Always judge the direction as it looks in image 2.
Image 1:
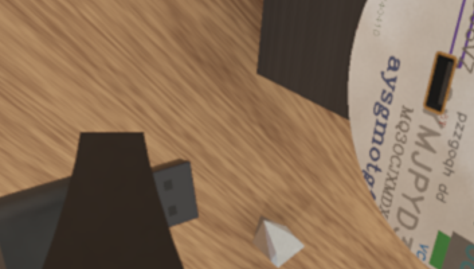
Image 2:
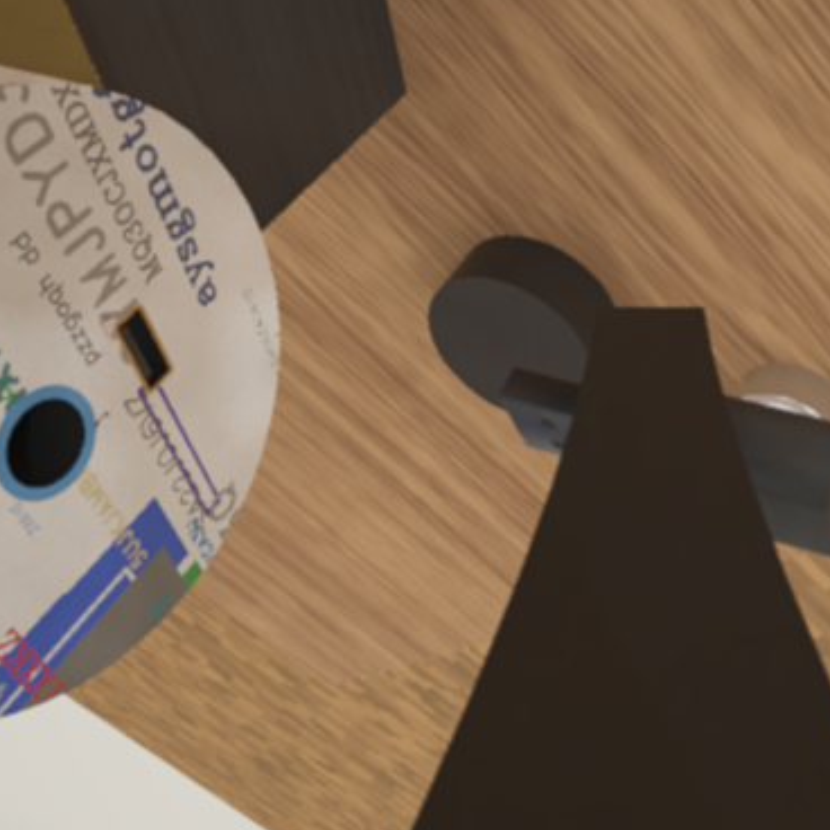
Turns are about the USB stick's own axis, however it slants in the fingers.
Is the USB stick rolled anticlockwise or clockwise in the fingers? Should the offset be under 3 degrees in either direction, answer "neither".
anticlockwise
